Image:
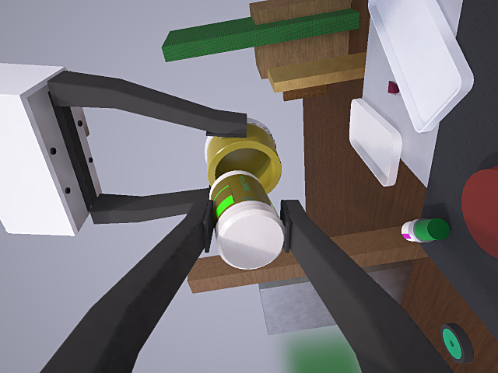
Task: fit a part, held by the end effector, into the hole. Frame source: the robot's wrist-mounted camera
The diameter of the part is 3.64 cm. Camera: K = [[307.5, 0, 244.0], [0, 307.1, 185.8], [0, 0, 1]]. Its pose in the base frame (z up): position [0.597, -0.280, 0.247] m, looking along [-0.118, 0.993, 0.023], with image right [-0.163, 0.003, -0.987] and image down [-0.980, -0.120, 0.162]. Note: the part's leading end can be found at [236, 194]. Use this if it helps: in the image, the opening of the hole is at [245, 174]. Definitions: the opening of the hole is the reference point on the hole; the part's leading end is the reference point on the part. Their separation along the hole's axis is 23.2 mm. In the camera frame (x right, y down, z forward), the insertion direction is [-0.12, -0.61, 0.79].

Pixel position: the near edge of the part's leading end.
[231, 172]

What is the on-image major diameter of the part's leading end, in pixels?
47 px

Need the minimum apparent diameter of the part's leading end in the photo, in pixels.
42 px

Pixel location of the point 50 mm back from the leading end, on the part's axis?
[249, 233]

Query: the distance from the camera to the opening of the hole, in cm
22.9 cm

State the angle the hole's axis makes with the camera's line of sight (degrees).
36°

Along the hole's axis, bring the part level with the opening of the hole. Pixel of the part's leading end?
[233, 174]

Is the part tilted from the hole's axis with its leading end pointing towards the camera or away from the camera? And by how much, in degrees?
Away, 13°

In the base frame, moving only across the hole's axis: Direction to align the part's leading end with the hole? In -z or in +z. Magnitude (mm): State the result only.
-z, 8.7 mm

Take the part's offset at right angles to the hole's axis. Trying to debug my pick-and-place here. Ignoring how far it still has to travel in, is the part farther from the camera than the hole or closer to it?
Closer

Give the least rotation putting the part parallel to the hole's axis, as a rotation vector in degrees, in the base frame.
[-4, 3, -13]

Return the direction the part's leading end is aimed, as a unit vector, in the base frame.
[0.31, 0.94, 0.12]

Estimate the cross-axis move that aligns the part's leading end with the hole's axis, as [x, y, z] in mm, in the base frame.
[-1.1, 1.0, -8.7]

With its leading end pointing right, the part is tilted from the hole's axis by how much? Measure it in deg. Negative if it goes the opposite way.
-5

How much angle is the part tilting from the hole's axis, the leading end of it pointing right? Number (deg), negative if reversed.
-5
